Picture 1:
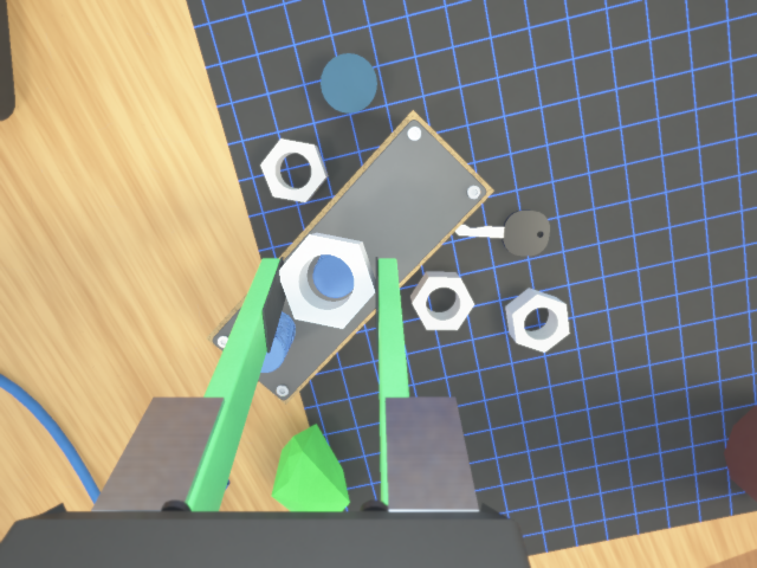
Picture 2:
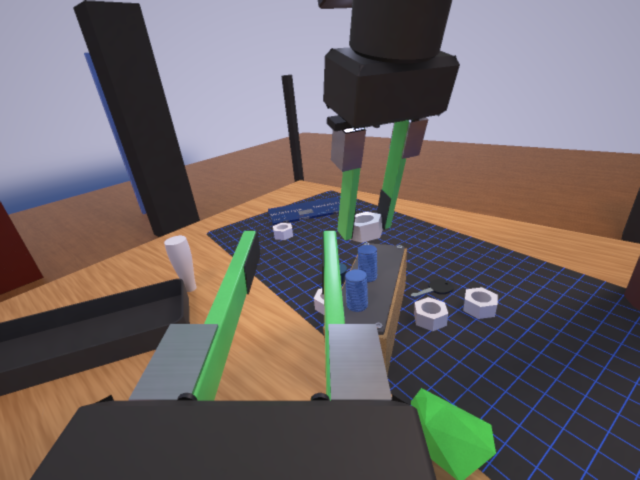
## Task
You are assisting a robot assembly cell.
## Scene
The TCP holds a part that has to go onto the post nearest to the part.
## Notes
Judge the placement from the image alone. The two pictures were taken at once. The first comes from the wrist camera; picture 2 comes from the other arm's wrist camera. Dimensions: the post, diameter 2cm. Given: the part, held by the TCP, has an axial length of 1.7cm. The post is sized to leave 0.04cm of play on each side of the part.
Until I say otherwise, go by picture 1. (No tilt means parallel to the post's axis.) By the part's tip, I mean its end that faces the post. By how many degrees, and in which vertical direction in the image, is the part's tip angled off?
5° down

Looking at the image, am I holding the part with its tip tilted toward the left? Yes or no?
No

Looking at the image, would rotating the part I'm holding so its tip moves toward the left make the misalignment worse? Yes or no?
No

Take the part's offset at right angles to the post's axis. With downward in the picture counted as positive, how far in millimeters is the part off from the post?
-3.6 mm
